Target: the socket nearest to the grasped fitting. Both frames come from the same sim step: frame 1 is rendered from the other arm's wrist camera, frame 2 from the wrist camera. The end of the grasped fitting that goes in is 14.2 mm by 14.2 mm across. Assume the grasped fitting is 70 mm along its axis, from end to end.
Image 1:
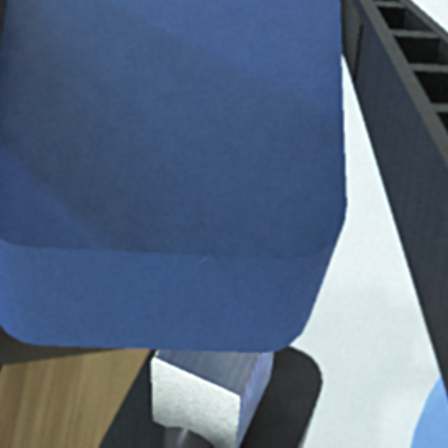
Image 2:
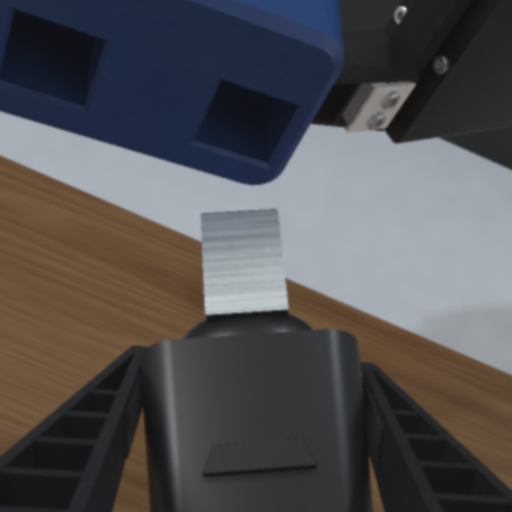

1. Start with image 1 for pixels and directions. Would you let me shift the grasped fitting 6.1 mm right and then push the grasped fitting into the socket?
Not yet. That move goes the wrong way. Swing the grasped fitting's back end 3° left and 4° to the far side, pivoting on its tip. Roll it 24° clockwise, as seen from its back end. Move the grasped fitting 6.1 mm left. Then guide it straight in.

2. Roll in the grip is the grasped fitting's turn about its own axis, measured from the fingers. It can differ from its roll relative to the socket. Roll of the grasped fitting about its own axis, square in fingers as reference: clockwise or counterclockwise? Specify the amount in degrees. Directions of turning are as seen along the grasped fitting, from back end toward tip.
5° counterclockwise

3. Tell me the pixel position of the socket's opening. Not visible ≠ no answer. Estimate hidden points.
[185, 262]

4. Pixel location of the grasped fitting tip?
[216, 336]

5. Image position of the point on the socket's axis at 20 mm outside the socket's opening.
[177, 319]

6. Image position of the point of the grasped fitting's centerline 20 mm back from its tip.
[212, 392]

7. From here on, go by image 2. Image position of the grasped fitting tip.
[240, 233]

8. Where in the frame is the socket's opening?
[245, 126]

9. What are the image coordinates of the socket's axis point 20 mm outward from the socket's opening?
[246, 199]

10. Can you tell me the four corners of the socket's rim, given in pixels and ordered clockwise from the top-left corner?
[221, 82], [299, 108], [267, 165], [193, 142]

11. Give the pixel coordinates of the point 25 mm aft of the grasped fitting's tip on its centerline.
[249, 346]

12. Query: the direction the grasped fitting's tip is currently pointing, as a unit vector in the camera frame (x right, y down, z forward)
[-0.10, -0.87, 0.48]

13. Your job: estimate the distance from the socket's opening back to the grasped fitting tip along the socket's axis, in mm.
23.2

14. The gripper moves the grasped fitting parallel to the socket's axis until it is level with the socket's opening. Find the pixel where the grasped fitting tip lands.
[240, 149]

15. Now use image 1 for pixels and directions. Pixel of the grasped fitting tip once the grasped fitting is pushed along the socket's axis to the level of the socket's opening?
[230, 272]
